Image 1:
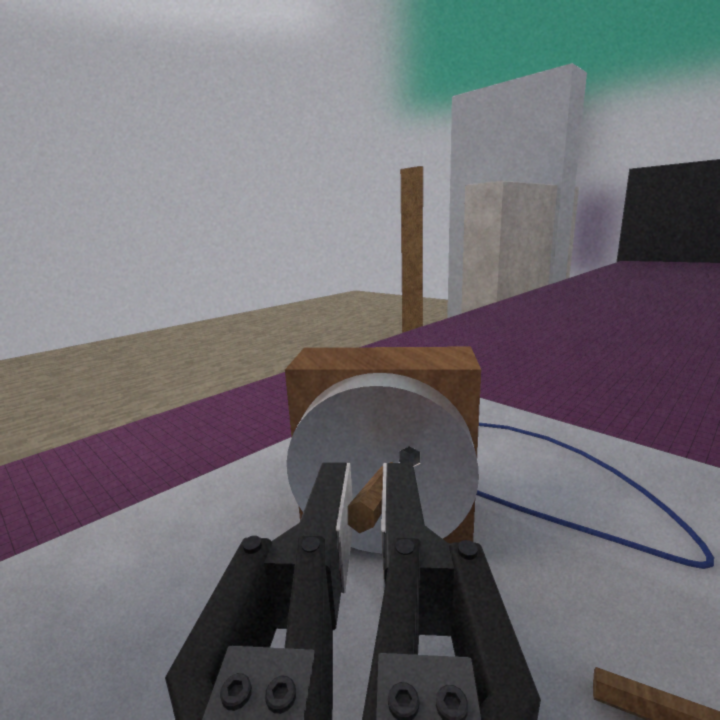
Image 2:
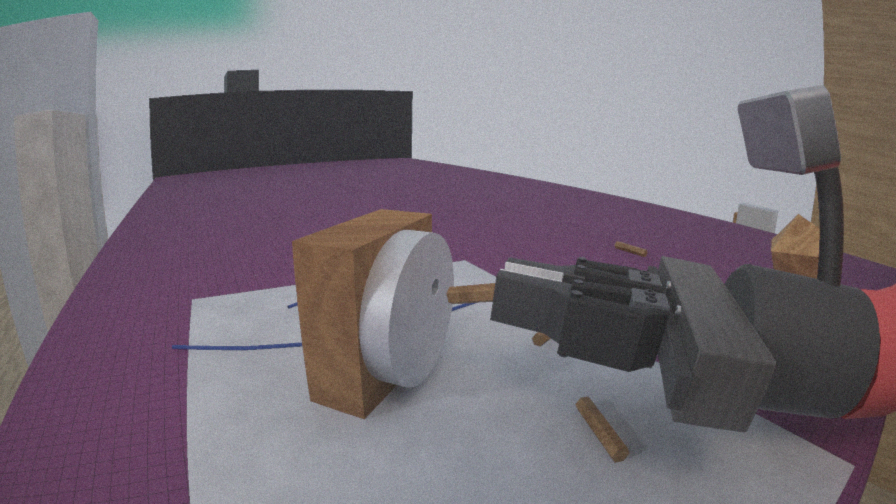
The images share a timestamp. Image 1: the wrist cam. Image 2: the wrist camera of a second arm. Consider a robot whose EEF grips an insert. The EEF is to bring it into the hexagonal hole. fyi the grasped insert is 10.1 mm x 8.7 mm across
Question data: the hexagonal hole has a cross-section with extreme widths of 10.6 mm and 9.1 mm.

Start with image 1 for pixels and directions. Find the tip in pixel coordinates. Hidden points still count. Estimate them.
(391, 473)

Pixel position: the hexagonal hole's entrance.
(409, 457)

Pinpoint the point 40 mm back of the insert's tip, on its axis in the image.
(365, 509)

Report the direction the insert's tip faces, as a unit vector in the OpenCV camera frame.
[0.29, -0.02, 0.96]

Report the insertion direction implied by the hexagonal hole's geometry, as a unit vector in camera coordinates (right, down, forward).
[0.13, -0.30, 0.94]

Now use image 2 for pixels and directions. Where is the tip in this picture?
(451, 295)

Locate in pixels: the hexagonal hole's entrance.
(435, 287)

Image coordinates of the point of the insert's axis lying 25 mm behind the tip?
(492, 292)

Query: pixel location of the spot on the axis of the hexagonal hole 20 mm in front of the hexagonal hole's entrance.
(469, 292)

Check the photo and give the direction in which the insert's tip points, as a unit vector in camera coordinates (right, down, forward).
[-0.84, 0.11, 0.54]

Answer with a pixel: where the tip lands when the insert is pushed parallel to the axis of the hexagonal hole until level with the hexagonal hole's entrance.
(430, 292)

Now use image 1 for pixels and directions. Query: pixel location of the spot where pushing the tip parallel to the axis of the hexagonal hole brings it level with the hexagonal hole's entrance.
(392, 457)

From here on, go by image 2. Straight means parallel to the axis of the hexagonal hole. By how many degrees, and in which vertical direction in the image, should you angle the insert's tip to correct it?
11° up

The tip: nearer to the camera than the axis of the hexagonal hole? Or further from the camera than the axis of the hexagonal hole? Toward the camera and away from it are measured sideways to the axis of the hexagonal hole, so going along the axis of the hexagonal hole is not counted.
nearer

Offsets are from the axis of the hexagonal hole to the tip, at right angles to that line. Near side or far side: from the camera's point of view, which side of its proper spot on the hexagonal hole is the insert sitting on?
Near side

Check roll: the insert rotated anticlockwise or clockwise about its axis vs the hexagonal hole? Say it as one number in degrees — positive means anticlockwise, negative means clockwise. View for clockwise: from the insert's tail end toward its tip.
0

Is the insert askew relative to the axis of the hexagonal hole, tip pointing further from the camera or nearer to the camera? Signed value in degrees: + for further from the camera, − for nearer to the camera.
+15

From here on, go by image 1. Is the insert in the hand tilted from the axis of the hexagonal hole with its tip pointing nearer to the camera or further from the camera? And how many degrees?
further, 16 deg
